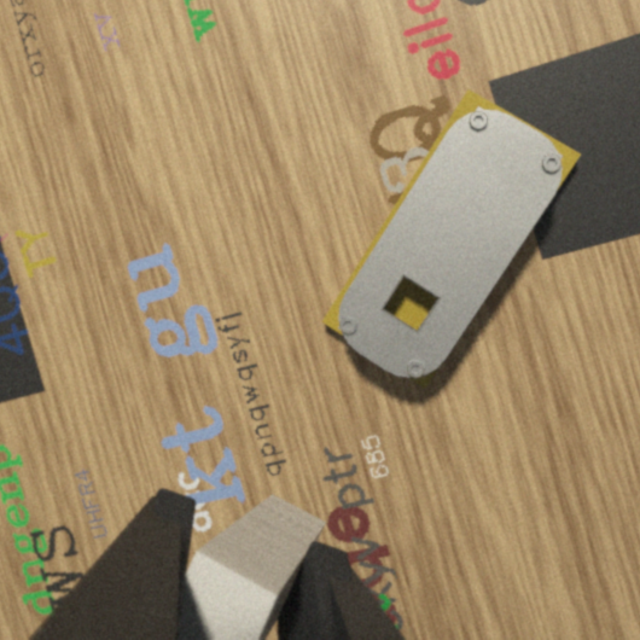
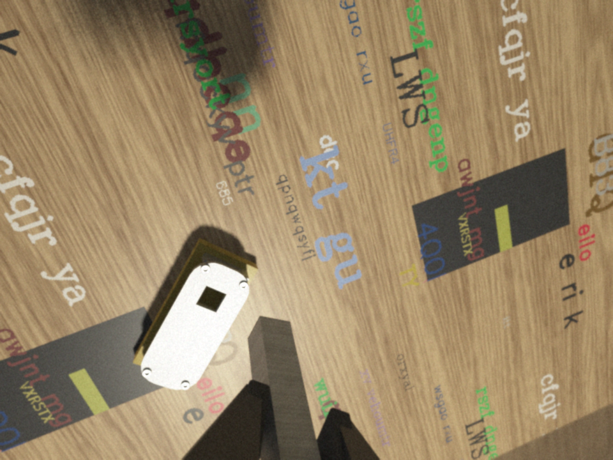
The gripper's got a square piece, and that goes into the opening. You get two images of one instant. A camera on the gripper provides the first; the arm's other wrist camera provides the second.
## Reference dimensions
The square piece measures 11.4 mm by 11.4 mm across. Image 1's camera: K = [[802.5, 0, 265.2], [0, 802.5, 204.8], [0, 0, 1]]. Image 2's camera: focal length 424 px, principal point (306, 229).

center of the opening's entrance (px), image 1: (410, 304)
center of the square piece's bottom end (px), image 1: (286, 536)
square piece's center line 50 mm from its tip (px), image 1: (227, 604)
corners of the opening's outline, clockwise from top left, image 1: (403, 276), (438, 298), (416, 332), (382, 310)
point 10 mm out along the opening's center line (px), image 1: (408, 310)
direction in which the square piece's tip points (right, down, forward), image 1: [0.18, 0.22, 0.96]
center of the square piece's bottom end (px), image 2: (268, 329)
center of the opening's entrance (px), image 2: (211, 299)
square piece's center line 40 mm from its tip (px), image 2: (286, 439)
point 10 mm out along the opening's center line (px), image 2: (211, 308)
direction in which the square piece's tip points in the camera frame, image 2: [-0.19, -0.56, 0.81]
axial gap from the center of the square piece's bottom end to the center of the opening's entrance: 86 mm
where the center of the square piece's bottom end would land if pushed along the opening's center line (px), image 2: (245, 244)
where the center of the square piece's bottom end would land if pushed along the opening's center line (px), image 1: (341, 403)
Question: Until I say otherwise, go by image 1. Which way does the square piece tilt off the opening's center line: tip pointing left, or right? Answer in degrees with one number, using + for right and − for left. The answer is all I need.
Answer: -2
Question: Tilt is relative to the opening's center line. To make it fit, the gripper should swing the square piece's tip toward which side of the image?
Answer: Right
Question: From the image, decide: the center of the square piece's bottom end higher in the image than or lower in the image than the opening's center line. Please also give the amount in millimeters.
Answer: lower, 30 mm
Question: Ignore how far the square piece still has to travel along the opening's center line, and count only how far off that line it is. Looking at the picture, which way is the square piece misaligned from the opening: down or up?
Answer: Down
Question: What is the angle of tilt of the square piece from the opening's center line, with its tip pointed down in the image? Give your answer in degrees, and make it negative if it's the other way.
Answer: 16
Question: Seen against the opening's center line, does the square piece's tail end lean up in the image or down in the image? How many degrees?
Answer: up, 16°
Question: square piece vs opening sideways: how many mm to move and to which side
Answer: 20 mm, right
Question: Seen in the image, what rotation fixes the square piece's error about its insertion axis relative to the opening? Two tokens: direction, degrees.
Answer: clockwise 9
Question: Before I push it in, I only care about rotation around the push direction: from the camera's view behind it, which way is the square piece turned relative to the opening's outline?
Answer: Counterclockwise
